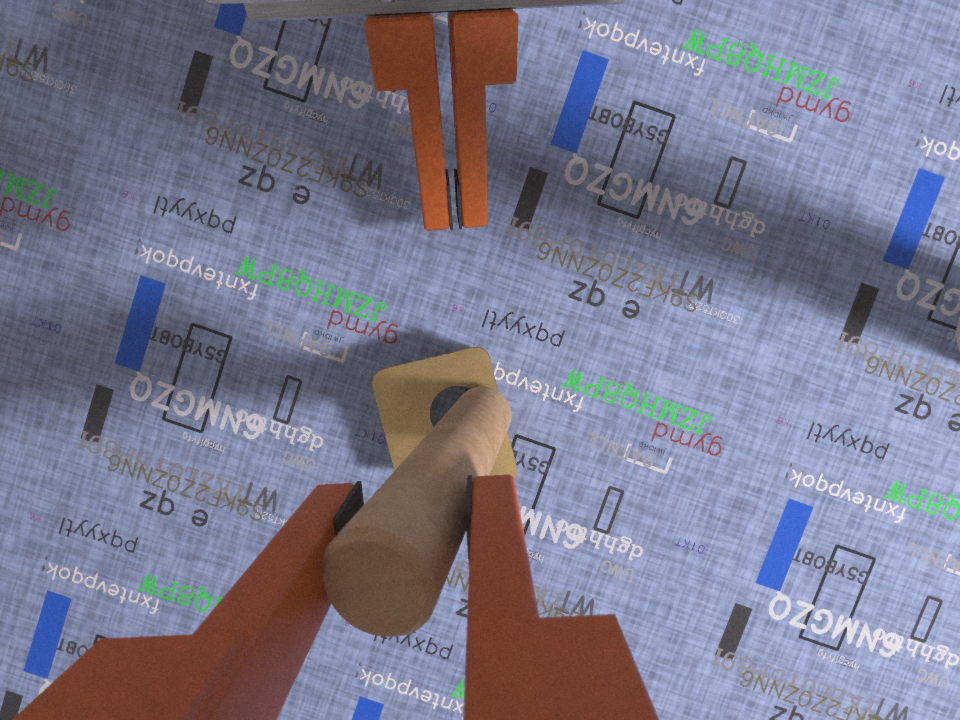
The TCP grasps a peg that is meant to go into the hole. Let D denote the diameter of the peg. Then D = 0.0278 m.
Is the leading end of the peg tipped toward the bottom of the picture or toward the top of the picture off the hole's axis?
up
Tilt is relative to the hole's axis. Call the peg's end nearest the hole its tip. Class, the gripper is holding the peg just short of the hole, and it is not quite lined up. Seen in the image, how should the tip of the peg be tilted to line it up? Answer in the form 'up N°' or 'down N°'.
down 8.8°
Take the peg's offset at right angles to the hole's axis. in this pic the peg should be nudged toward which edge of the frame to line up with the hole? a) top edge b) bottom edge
b
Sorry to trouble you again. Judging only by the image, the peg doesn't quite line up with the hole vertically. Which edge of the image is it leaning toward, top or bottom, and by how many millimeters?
Top, 1 mm
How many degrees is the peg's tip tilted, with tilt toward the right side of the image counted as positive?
11.6°
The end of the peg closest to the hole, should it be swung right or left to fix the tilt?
It should be swung left.
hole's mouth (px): (457, 413)
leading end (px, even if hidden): (484, 412)
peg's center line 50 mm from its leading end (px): (458, 453)
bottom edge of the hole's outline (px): (457, 441)
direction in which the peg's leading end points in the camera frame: [0.21, -0.21, 0.96]
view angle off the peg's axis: 21.8 degrees
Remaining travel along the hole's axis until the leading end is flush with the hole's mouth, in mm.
Unclear from nearly end-on: about 0 to 9 mm. A side view would help.
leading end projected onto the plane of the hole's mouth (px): (484, 411)
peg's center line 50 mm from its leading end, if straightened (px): (484, 435)
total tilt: 14.7 degrees
